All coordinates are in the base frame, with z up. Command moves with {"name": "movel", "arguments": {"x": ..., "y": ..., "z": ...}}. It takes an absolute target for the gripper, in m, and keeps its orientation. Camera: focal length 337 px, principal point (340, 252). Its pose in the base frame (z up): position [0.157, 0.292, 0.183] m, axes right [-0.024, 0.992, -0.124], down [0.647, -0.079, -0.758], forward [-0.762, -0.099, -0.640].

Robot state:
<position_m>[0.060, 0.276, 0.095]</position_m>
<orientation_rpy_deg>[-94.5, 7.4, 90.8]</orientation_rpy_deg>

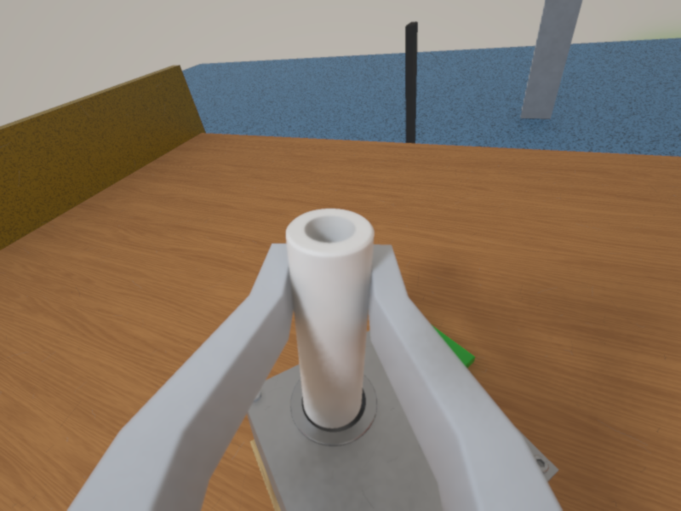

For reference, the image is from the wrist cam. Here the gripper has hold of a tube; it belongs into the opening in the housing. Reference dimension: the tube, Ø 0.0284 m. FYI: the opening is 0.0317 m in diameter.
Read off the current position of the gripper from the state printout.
[0.060, 0.276, 0.095]
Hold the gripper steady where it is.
{"name": "movel", "arguments": {"x": 0.060, "y": 0.276, "z": 0.095}}
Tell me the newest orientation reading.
[-94.5, 7.4, 90.8]
